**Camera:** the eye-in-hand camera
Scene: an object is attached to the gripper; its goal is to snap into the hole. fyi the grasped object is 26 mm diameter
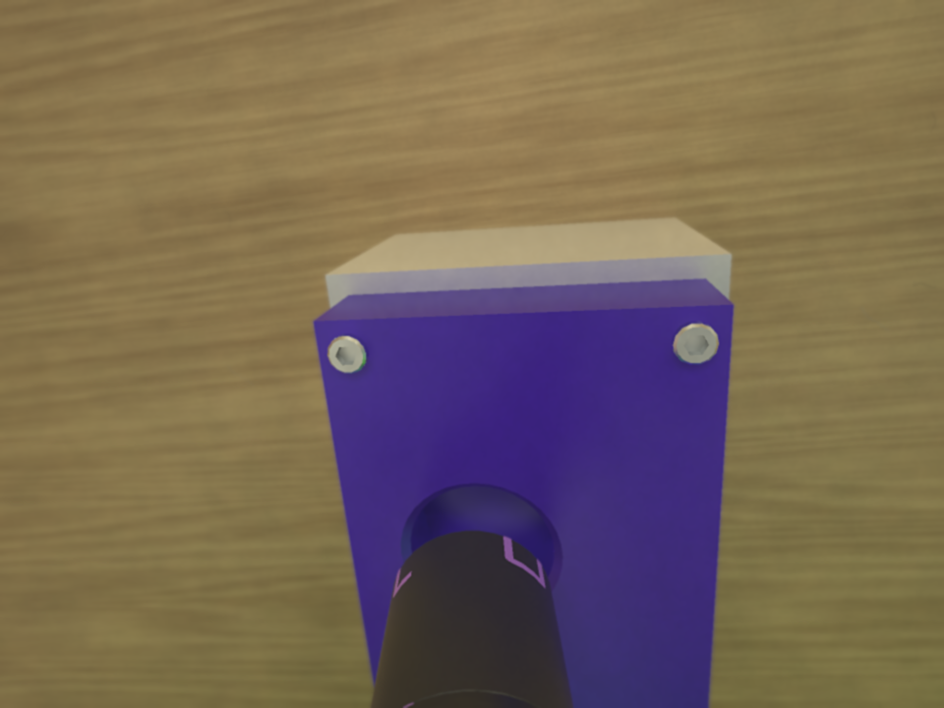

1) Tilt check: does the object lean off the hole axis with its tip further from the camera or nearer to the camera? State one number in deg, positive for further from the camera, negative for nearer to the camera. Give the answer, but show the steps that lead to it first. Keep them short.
Tip at (471, 598)
10 mm back along its center line: (471, 644)
If it were straight, that would be at (463, 646)
The difference has a component of 3.7 px nearer to the camera
At about 5.25 px/mm, that's 3.7 / 5.25 = 0.7 mm
Its rear end leans asin(0.7 / 10) = 4° that way, so its tip points further from the camera
=> +4
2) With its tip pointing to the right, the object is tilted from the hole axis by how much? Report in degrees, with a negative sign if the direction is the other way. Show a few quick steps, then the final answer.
Tip at (471, 598)
10 mm back along its center line: (471, 644)
If it were straight, that would be at (463, 646)
The difference has a component of 8.3 px to the right
At about 6.79 px/mm, that's 8.3 / 6.79 = 1.2 mm
Its rear end leans asin(1.2 / 10) = 7° that way, so its tip points to the left
=> -7
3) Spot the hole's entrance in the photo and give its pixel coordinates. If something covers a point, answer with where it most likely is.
(480, 554)
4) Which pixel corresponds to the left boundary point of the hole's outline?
(409, 539)
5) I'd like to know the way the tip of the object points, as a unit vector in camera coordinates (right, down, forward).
[0.00, -0.28, 0.96]
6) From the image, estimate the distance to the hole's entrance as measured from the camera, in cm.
11.6 cm
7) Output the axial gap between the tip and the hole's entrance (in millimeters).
11.6
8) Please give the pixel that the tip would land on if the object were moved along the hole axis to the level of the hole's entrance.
(480, 553)
